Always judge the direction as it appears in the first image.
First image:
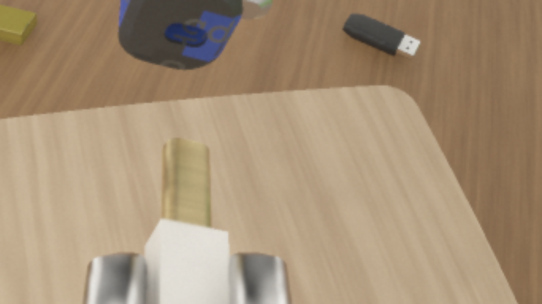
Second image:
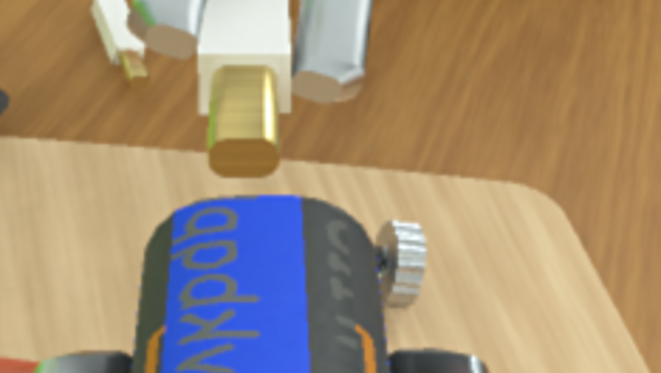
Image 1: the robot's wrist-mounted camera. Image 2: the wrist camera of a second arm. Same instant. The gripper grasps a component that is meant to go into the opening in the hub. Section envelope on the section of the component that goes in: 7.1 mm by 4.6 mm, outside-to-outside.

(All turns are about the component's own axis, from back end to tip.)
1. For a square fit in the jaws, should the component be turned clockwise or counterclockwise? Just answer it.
counterclockwise

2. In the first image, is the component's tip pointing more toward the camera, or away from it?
away
